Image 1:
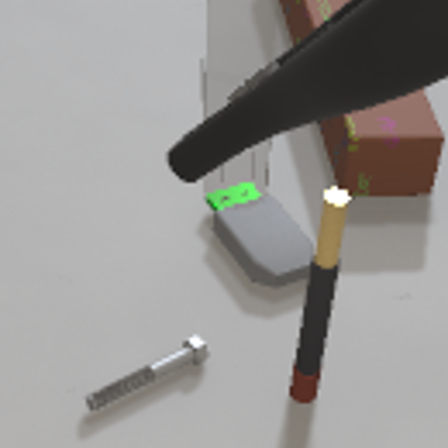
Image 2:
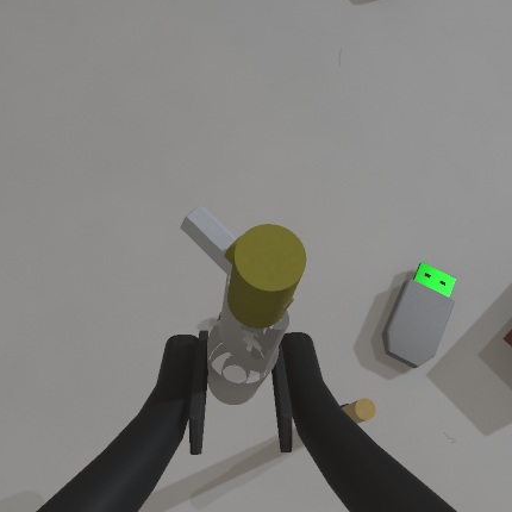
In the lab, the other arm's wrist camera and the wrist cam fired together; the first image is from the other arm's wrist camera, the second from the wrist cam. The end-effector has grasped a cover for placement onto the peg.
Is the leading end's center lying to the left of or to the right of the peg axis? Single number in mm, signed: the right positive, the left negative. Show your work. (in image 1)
Leading end at (236, 191), peg at (337, 196)
Gap along the axis ≈ 21.0 mm
Pushed straight on, it lands at (227, 274)
Its miss has a component of 97.3 px to the left
Scale that way ≈ 4.95 px/mm
Offset = 97.3 / 4.95 = 19.7 mm
=> -19.7

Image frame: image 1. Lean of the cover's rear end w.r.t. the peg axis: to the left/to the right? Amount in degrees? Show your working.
Leading end at (236, 191)
30 mm back along its center line: (240, 47)
If it were straight, that would be at (250, 51)
The difference has a component of 10.3 px to the left
At about 6.07 px/mm, that's 10.3 / 6.07 = 1.7 mm
Its rear end leans asin(1.7 / 30) = 3° that way, so its leading end points to the right
=> left, 3°

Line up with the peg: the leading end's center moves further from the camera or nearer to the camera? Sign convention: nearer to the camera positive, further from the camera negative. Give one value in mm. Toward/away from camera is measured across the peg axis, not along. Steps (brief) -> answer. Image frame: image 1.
Image 1: leading end at (236, 191), peg at (337, 196)
Image 2: leading end at (233, 378), peg at (365, 409)
Let g be the gap along the axis, d the offset away from image 1's camera, and s the offset to the right in image 1
s ≈ -19.6 mm
In image 1 it looks -2.2 mm out along the axis: 0.78 g + 0.63 d + 0.03 s = -2.2
In image 2 it looks -24.0 mm out along the axis: 0.28 g + 0.95 d + 0.13 s = -24.0
Solving: g = 21.2 mm, d = -28.8 mm
=> -28.8

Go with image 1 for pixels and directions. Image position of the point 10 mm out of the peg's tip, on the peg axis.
(343, 159)

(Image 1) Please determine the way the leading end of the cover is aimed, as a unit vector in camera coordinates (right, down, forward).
[-0.10, 0.77, 0.63]

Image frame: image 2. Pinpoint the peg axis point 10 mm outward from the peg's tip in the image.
(376, 404)

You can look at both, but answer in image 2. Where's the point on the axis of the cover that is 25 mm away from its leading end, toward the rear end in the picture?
(242, 349)

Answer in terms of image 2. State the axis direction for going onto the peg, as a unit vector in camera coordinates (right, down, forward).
[-0.09, 0.39, 0.92]

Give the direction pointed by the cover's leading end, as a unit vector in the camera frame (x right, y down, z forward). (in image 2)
[-0.09, 0.45, 0.89]

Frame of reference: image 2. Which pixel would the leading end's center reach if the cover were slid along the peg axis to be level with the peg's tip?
(228, 390)

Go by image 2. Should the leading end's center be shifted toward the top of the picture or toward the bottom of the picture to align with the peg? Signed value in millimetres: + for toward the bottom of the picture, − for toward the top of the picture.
4.1

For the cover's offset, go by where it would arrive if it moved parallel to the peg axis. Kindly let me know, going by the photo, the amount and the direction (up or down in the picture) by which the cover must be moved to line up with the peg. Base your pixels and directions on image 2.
Down, 4.1 mm
